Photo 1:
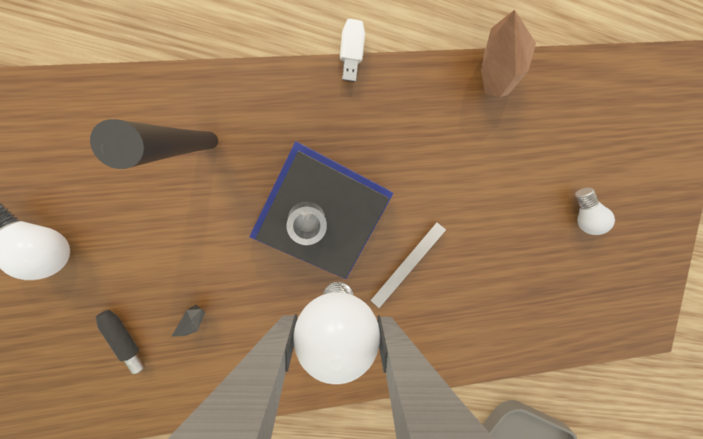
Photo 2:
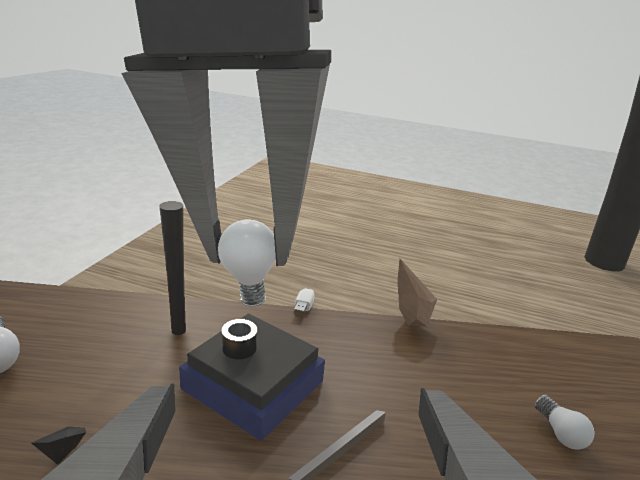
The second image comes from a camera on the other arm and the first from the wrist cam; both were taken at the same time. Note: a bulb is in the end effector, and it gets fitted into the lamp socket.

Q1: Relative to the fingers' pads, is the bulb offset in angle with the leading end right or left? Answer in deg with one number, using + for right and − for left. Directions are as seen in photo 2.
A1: 0

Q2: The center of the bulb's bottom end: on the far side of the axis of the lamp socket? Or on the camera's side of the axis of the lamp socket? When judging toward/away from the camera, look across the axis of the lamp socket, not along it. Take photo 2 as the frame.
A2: Camera's side

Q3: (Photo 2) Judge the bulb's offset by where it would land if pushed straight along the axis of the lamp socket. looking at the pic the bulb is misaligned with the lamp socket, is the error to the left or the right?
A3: to the right

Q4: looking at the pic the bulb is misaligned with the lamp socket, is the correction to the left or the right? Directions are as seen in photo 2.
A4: to the left

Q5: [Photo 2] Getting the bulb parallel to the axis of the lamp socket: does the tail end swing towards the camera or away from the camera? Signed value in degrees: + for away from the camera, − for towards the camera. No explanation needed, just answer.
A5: -2

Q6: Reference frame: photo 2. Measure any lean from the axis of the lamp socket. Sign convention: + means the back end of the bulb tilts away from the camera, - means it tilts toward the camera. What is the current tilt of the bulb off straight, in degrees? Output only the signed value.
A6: +2

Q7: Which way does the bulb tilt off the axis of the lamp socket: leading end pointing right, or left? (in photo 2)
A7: Right
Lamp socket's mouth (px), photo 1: [306, 226]
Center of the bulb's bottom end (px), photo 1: [338, 295]
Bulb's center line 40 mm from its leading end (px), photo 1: [336, 349]
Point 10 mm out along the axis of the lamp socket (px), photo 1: [306, 231]
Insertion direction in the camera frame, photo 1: [-0.14, -0.25, 0.96]
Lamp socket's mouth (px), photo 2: [239, 329]
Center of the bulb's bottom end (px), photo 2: [253, 300]
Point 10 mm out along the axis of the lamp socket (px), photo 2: [239, 316]
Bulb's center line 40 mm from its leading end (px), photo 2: [246, 235]
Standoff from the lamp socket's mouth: 39.2 mm
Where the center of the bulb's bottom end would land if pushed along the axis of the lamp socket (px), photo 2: [252, 355]
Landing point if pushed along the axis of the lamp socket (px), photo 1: [331, 263]

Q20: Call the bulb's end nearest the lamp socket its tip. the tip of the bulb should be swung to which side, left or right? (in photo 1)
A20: left

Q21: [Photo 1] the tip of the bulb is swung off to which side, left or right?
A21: right

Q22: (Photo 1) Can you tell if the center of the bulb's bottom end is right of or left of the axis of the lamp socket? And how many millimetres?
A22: Right, 11.2 mm

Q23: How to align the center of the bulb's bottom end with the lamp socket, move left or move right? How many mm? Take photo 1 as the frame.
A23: Left, 11.2 mm
